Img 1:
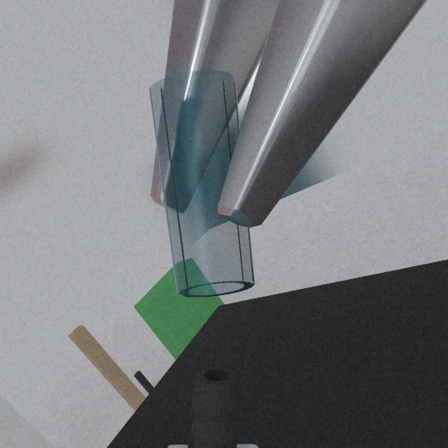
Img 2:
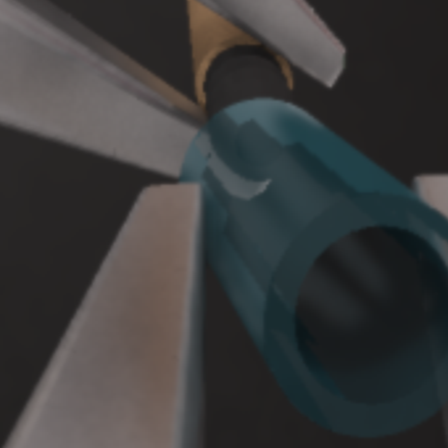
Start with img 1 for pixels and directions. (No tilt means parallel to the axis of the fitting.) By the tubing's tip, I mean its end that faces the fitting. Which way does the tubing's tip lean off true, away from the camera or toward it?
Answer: Toward

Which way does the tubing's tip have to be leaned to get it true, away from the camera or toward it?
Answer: Away

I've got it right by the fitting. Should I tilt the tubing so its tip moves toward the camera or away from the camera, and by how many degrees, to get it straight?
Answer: Tip away from the camera, 4°

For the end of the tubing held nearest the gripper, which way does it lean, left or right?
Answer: left

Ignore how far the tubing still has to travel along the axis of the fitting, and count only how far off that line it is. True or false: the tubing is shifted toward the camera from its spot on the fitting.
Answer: True

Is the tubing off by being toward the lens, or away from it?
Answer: Toward the lens, 2.3 mm.
